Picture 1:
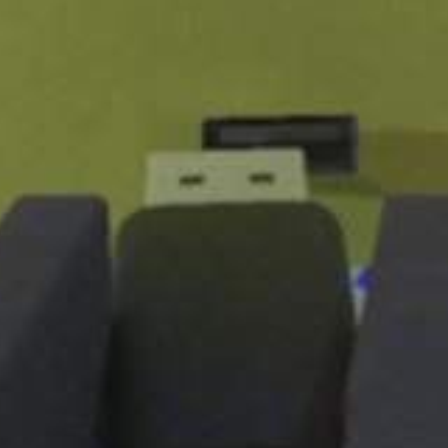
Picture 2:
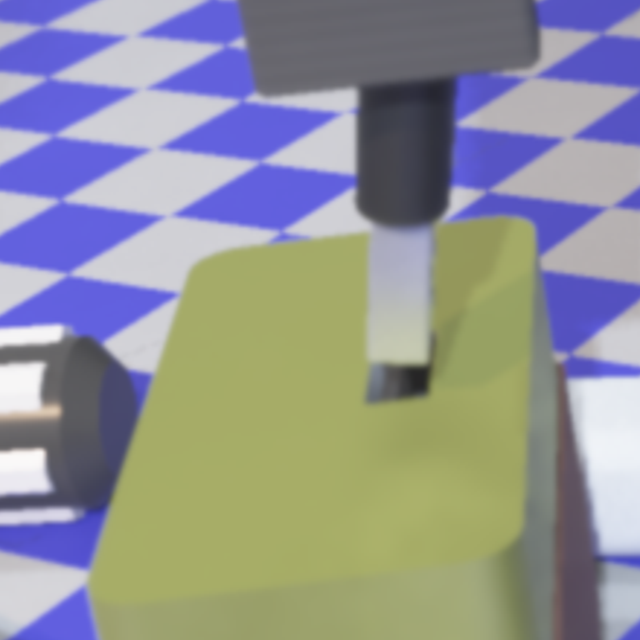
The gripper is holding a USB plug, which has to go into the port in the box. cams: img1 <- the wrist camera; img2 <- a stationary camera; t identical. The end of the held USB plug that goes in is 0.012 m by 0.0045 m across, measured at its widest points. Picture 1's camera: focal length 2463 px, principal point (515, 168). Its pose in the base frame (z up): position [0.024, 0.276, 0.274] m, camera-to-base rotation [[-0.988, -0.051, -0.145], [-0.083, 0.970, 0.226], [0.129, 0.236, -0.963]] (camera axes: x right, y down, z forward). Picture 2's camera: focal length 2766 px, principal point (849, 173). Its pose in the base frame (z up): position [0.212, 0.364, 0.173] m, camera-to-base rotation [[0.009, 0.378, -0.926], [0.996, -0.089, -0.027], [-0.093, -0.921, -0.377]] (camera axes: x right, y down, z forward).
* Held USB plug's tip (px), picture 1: (226, 176)
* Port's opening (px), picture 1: (280, 146)
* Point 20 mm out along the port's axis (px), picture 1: (290, 208)
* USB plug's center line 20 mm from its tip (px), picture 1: (232, 289)
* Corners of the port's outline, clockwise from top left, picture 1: (201, 117), (358, 113), (359, 175), (202, 179)
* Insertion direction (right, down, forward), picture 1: [-0.13, -0.24, 0.96]
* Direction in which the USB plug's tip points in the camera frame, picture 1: [-0.13, -0.40, 0.91]
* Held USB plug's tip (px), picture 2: (402, 330)
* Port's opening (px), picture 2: (401, 366)
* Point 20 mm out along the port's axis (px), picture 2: (361, 132)
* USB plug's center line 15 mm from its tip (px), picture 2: (406, 150)
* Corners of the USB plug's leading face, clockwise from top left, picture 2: (377, 298), (435, 300), (427, 365), (367, 363)
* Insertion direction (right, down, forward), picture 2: [0.09, 0.92, 0.38]
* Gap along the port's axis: 5.0 mm
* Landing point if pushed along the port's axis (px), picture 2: (412, 389)
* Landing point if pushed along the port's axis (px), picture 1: (225, 161)
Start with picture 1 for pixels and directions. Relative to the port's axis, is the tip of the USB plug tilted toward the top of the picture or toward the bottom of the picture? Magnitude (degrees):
10 degrees up
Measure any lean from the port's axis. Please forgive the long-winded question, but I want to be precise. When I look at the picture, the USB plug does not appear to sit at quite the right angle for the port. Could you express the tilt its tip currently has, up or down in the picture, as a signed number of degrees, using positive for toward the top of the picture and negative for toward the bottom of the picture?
+10°
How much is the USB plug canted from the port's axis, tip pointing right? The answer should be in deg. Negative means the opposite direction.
0
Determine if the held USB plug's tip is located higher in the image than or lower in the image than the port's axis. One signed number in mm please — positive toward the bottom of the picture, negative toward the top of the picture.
+1.1
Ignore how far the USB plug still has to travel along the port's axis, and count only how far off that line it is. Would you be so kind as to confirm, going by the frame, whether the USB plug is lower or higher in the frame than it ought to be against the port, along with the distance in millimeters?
Lower, 1.1 mm
